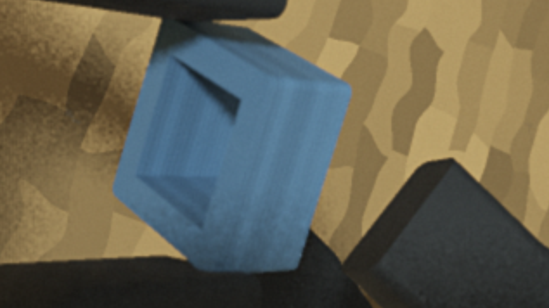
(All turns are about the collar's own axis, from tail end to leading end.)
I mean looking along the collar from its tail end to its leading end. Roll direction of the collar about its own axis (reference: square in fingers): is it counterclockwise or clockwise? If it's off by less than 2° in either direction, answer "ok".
clockwise
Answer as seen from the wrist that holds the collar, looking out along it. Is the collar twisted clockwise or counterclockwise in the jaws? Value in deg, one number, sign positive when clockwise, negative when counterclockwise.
19
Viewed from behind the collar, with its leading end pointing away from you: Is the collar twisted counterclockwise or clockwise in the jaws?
clockwise
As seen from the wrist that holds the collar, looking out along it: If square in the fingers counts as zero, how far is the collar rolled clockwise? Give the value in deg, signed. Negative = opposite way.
19
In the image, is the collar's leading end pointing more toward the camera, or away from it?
away
